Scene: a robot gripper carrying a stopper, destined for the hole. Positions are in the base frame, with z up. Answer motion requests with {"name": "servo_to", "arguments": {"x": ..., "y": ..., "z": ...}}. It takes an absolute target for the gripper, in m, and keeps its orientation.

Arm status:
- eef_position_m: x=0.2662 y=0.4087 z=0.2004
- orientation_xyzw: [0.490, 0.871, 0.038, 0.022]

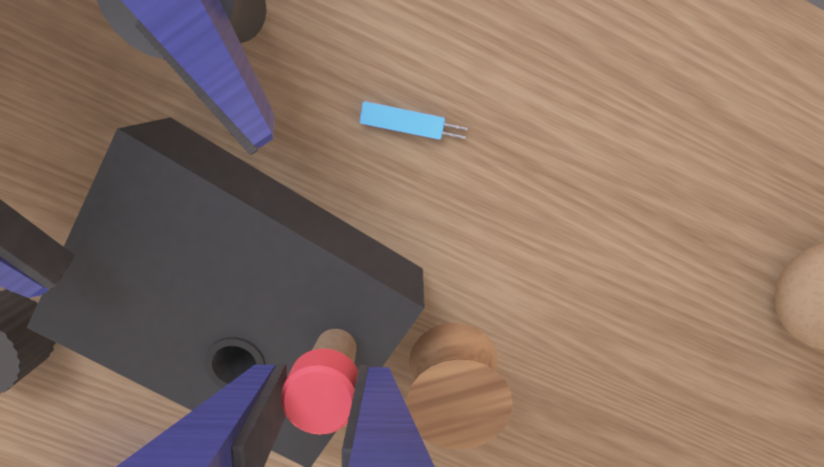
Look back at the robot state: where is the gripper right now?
x=0.2662 y=0.4087 z=0.2004

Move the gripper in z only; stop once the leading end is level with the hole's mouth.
{"name": "servo_to", "arguments": {"x": 0.2662, "y": 0.4087, "z": 0.1968}}

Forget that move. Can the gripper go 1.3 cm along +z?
{"name": "servo_to", "arguments": {"x": 0.2662, "y": 0.4087, "z": 0.2134}}
